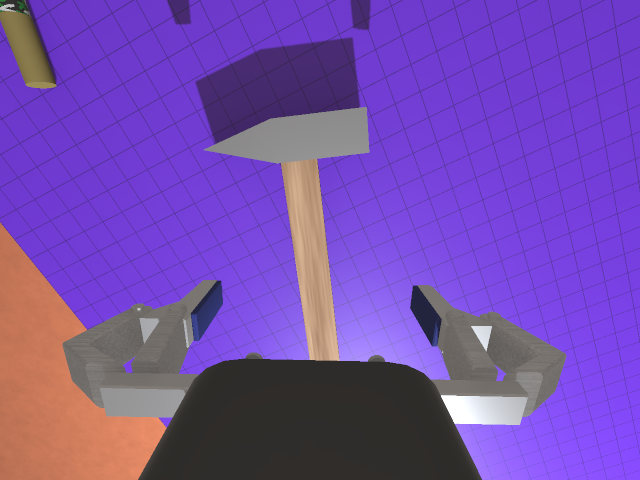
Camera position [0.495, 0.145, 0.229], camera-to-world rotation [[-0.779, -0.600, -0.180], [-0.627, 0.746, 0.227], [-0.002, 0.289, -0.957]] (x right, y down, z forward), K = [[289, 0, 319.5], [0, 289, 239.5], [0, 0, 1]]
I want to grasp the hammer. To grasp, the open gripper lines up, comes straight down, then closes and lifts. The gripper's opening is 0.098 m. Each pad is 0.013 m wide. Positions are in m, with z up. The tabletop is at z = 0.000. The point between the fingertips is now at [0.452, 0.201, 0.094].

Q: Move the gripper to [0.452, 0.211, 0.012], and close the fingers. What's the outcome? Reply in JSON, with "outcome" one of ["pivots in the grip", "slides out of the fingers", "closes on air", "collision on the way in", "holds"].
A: {"outcome": "pivots in the grip"}

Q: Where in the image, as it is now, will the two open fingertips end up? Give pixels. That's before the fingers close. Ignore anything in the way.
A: [248, 253] and [371, 256]
